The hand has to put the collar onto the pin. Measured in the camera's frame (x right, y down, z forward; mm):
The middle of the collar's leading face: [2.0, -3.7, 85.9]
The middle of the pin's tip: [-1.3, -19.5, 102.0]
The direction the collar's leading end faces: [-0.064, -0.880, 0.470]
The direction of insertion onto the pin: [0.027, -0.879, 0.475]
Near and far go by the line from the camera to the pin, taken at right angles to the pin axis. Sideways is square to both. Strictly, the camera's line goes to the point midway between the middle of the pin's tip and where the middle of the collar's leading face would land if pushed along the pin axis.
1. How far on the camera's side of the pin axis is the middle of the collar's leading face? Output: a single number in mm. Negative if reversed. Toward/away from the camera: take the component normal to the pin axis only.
7
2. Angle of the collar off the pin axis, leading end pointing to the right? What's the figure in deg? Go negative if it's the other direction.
-5
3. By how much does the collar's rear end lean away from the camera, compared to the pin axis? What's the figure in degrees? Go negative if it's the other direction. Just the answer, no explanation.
0
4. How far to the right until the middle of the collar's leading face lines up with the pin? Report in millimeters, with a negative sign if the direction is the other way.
-4
